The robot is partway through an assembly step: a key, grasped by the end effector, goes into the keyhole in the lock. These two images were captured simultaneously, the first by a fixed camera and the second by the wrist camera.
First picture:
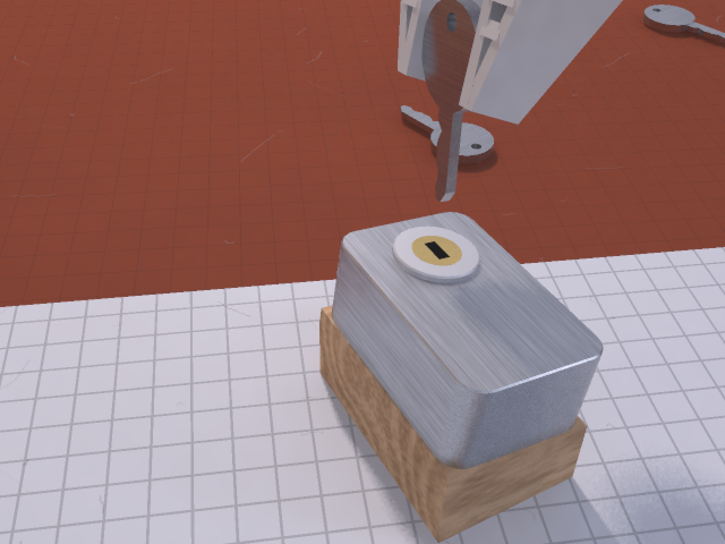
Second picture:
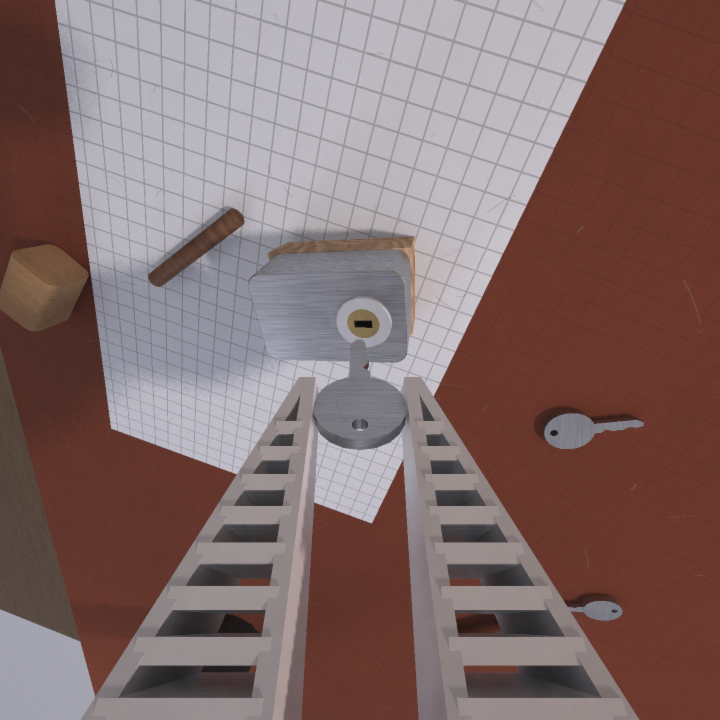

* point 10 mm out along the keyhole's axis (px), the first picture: [444, 215]
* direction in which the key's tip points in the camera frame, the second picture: [0.00, -0.57, 0.82]
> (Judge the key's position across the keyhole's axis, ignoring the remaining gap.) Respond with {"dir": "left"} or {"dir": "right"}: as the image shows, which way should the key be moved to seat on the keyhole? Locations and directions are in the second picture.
{"dir": "left"}
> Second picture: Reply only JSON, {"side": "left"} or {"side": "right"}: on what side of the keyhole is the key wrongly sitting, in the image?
{"side": "right"}
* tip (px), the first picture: [442, 199]
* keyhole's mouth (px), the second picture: [363, 324]
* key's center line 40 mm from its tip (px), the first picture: [458, 24]
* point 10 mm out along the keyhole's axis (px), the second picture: [358, 337]
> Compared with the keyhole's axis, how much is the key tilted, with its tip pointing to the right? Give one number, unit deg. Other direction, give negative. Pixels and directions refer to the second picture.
-10
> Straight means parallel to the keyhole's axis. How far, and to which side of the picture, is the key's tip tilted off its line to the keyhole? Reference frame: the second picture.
10° to the left
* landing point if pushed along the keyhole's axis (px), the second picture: [366, 323]
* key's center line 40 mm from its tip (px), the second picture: [360, 427]
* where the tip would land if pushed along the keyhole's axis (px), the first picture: [432, 247]
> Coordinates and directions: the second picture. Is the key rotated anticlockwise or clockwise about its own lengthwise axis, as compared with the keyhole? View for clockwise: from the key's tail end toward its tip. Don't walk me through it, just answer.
clockwise
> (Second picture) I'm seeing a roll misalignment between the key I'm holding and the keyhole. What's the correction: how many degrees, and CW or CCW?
6° CCW
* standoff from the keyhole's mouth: 14 mm
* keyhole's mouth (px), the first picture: [436, 250]
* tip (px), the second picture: [360, 342]
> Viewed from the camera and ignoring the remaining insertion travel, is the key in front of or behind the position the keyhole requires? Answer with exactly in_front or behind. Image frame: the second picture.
in_front
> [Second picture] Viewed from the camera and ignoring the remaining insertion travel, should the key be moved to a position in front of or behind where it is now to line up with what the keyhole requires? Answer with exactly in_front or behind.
behind
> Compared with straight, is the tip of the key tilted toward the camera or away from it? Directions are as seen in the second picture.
The tip is tilted 4° away from the camera.
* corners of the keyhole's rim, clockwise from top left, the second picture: [353, 320], [371, 320], [372, 327], [354, 327]
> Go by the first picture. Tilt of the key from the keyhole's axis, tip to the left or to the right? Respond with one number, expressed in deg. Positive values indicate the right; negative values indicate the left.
6
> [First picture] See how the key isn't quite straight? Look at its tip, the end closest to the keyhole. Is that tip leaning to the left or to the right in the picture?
Right
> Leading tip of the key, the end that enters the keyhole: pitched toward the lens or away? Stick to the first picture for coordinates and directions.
Toward the lens
